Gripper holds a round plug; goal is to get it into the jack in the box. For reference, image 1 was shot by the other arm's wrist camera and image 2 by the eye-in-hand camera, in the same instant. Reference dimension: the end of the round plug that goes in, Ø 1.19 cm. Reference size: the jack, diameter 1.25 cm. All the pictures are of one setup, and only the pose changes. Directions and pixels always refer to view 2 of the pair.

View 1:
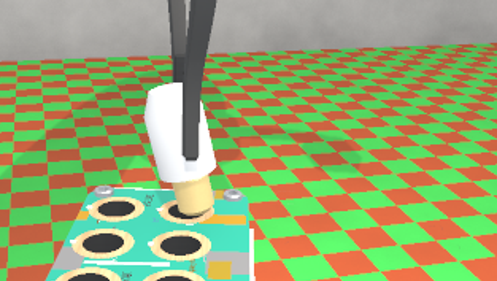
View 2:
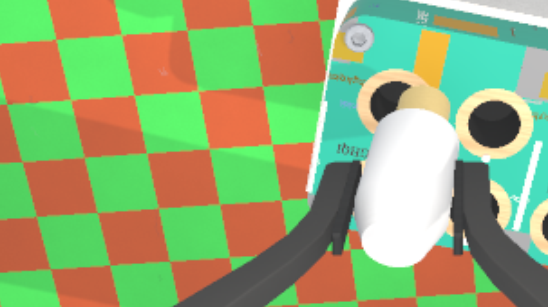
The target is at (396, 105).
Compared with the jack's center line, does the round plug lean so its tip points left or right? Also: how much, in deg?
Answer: Right, 3.2 deg
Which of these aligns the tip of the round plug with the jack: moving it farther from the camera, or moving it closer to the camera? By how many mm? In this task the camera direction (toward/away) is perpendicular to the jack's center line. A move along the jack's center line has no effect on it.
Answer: Farther, 3.8 mm

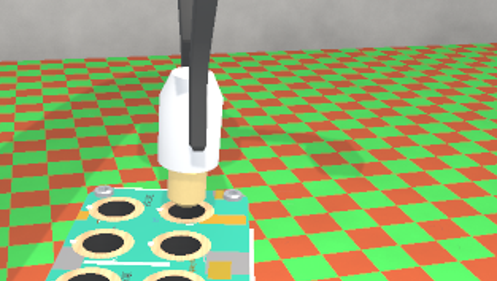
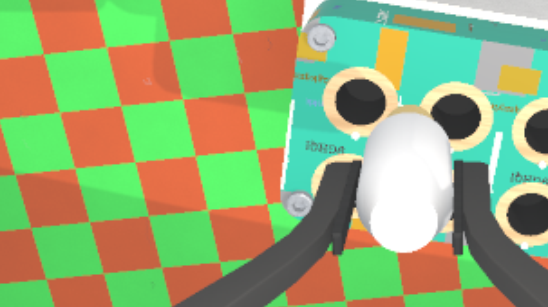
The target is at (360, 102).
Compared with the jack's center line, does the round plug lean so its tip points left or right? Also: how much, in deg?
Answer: Left, 2.0 deg

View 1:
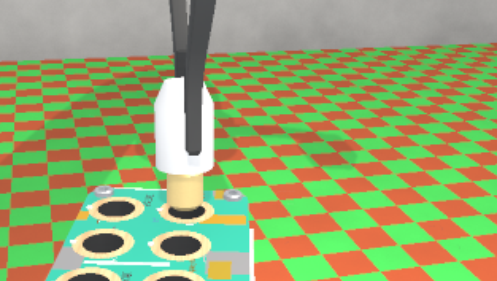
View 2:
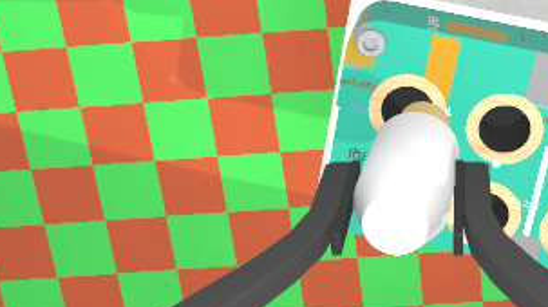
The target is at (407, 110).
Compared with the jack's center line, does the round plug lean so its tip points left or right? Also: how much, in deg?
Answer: Right, 4.4 deg
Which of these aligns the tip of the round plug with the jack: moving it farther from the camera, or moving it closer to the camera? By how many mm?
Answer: Closer, 0.4 mm

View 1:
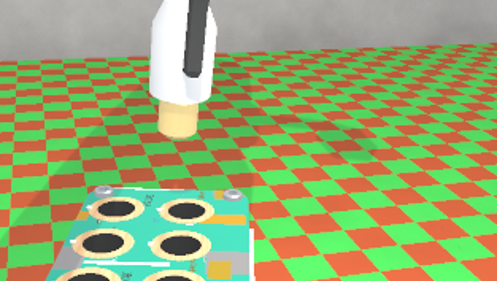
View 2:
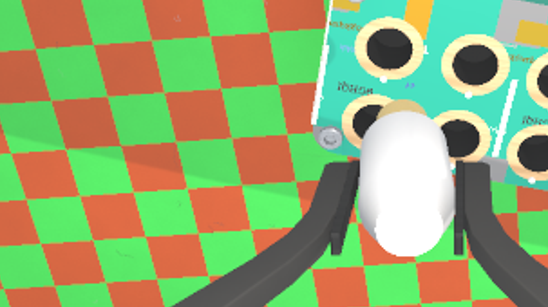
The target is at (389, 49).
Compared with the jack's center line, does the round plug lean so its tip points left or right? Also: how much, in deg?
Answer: Left, 5.4 deg
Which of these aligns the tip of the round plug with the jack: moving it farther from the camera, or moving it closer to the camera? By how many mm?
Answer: Closer, 2.7 mm

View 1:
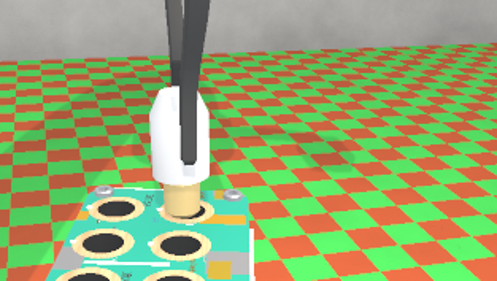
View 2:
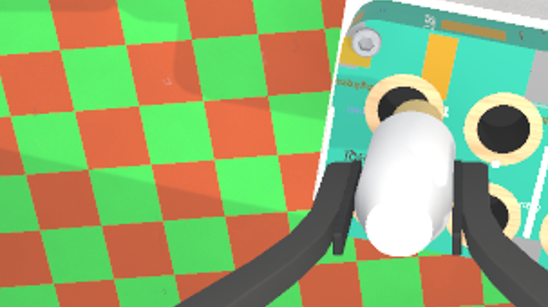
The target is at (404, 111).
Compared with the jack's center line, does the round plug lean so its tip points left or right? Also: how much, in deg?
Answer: Right, 1.0 deg
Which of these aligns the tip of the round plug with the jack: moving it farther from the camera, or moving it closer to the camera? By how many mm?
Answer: Closer, 1.2 mm

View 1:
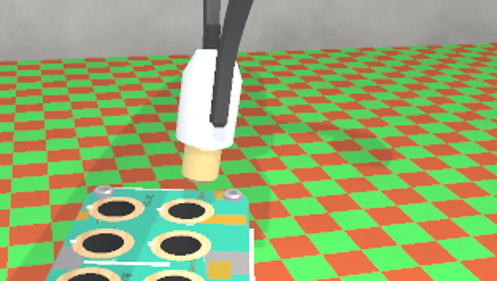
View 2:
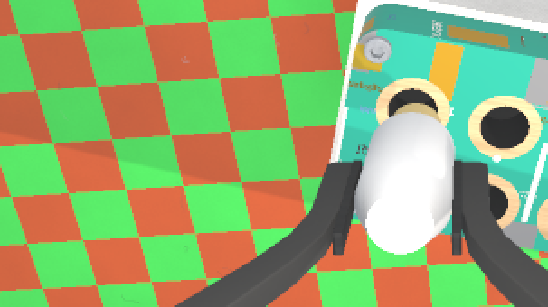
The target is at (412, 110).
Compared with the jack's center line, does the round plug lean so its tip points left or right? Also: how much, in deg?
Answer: Right, 1.4 deg
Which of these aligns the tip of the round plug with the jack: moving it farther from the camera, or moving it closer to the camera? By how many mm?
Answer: Farther, 4.1 mm
